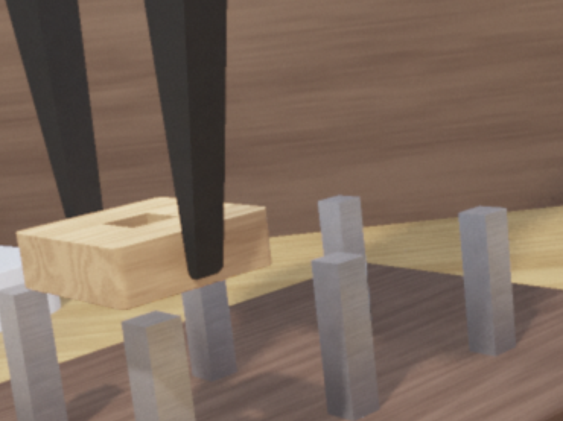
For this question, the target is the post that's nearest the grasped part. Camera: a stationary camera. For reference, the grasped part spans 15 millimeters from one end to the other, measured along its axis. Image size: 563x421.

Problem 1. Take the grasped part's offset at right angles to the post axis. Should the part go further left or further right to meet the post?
left
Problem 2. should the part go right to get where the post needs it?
no
